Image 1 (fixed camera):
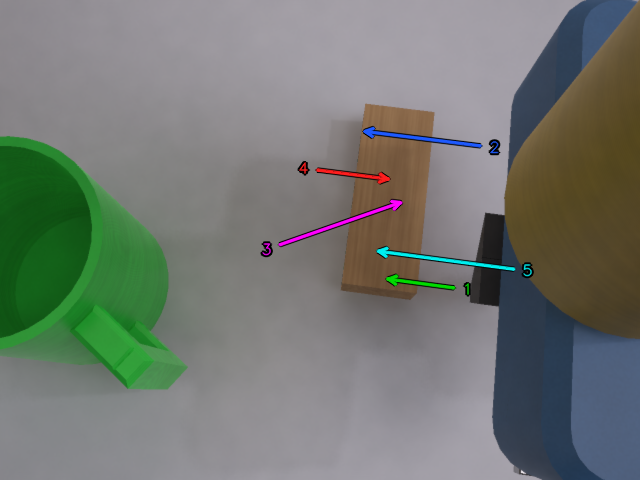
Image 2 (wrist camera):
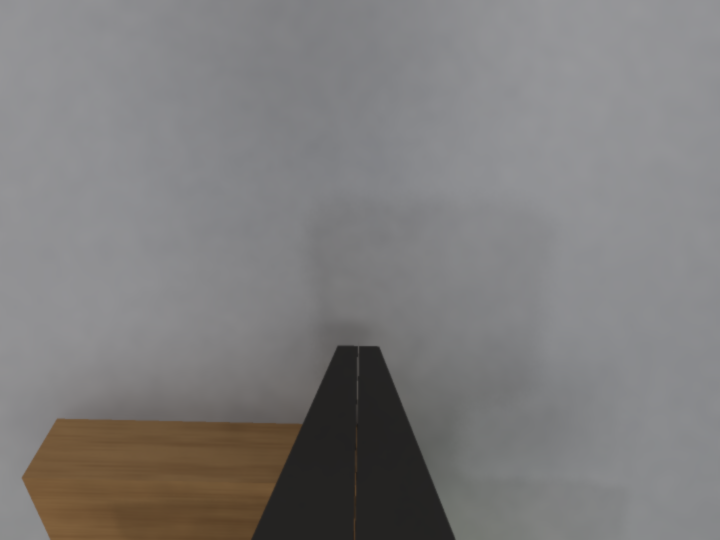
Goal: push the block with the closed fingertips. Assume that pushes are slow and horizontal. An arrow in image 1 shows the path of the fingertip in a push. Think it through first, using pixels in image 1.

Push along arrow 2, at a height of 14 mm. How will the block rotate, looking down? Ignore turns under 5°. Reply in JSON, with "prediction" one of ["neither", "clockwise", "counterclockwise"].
Center of mass: (387, 201)
Path: (480, 145) to (364, 131)
Looking along the push, its line passes 31 mm right of the center of mass.
Pushing on the right turns it counterclockwise.
Answer: {"prediction": "counterclockwise"}
